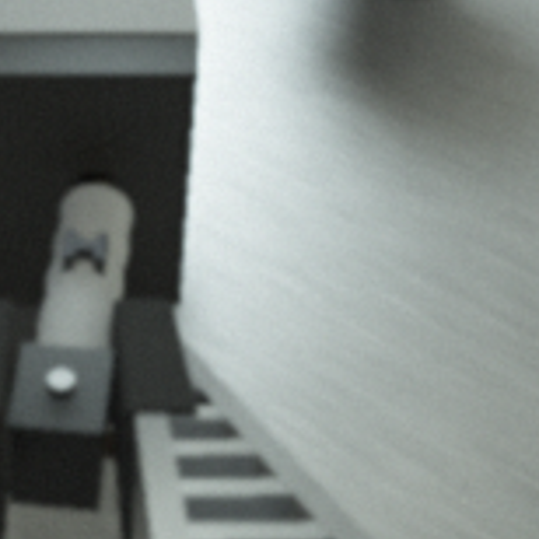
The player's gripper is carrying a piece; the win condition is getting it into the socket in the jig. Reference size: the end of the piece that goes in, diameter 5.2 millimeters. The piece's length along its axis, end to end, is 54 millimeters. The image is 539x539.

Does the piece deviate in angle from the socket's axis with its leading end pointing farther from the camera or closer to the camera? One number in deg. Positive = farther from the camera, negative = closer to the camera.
6

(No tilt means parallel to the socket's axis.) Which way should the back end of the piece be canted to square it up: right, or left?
It should be canted right.

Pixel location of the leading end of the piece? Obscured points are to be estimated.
(100, 186)

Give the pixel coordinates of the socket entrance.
(94, 188)

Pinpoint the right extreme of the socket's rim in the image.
(114, 188)

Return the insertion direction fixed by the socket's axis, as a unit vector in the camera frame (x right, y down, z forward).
[0.00, -0.74, 0.67]

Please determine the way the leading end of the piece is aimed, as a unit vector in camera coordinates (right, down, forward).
[0.12, -0.67, 0.73]

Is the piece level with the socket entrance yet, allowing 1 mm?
Yes

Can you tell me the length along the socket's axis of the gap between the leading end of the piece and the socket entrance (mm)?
0.8 mm

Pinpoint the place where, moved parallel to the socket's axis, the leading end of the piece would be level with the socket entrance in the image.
(100, 183)

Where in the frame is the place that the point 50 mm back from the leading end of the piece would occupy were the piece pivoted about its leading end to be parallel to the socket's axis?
(109, 474)

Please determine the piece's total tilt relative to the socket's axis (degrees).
9°
